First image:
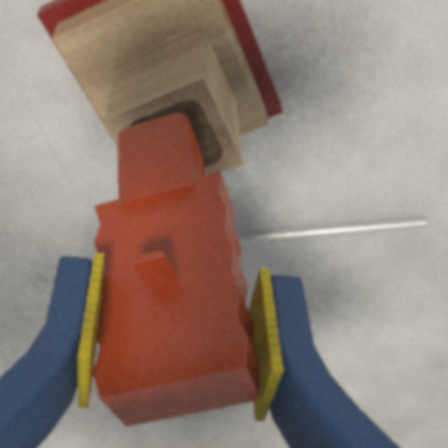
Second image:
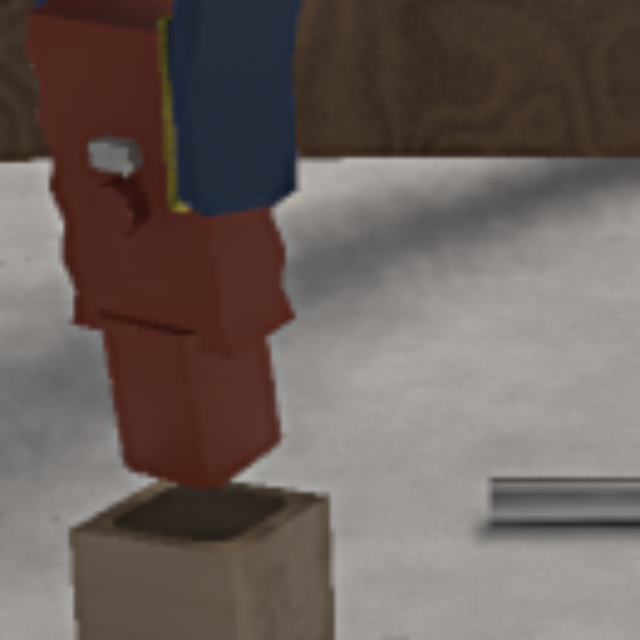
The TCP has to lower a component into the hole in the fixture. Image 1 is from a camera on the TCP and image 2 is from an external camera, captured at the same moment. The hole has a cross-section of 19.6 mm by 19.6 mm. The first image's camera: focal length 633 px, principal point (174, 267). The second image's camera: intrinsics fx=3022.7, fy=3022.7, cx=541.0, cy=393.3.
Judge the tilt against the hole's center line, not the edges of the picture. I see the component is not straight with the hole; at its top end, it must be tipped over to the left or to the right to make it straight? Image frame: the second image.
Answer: It must be tipped to the right.
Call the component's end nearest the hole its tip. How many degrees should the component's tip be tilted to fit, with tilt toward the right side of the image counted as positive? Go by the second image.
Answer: -5°
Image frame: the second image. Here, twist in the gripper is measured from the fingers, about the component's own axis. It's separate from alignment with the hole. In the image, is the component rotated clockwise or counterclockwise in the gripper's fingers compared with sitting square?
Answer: counterclockwise
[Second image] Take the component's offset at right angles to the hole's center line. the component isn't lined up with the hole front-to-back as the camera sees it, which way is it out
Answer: back, away from the camera
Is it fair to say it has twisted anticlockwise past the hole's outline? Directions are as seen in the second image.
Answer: No
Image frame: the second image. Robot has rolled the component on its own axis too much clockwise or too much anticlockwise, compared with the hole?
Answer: clockwise
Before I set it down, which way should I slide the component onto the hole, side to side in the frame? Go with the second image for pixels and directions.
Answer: Left
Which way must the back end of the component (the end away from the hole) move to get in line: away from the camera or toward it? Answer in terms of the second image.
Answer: Away from the camera
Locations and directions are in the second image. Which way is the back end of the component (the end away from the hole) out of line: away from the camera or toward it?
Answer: Toward it
